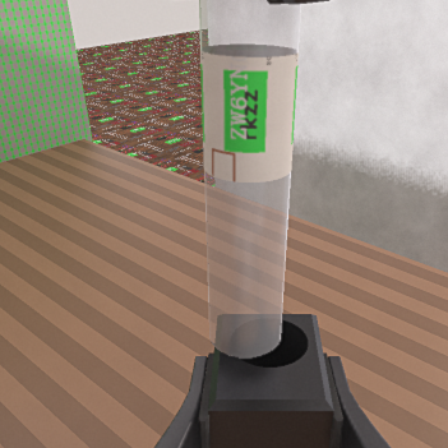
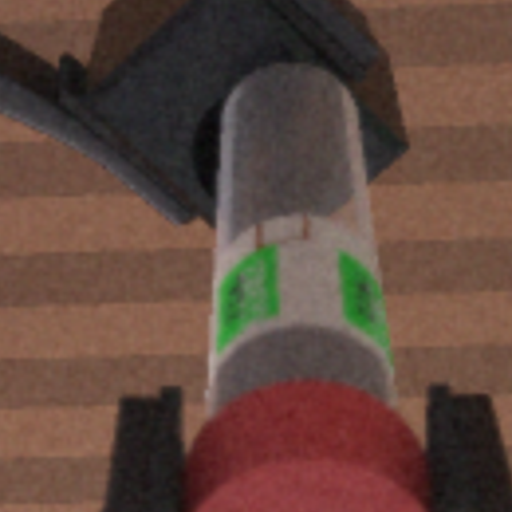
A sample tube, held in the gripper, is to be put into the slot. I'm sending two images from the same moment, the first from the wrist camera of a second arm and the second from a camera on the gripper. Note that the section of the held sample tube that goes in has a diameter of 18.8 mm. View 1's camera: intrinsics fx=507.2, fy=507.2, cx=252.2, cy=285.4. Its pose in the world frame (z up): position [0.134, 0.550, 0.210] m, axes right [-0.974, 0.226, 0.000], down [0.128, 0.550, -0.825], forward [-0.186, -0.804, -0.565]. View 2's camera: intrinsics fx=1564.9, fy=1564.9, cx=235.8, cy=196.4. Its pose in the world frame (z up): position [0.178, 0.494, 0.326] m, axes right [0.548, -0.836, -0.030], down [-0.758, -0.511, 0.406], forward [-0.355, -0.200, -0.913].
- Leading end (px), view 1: [245, 337]
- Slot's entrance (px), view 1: [269, 341]
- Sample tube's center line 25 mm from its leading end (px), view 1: [246, 253]
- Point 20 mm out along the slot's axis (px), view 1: [270, 278]
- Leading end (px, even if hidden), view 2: [289, 122]
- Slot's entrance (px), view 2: [265, 153]
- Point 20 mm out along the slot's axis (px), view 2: [267, 214]
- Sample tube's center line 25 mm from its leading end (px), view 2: [293, 204]
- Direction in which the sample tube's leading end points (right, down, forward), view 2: [0.01, -0.45, 0.89]
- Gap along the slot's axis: 2.9 mm
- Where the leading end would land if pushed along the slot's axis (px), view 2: [289, 114]
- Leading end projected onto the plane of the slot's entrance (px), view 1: [245, 346]

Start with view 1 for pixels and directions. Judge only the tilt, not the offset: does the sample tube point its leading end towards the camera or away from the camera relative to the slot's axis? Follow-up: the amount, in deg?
1 deg towards

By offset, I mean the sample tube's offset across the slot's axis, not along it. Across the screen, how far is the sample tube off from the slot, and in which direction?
6.4 mm to the left

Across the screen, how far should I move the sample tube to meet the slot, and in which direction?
6.4 mm to the right

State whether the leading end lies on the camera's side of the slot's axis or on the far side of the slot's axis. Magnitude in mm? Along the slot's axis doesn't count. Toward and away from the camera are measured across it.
2.1 mm to the camera's side

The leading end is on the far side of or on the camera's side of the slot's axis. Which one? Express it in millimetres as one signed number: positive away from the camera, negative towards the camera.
-2.1
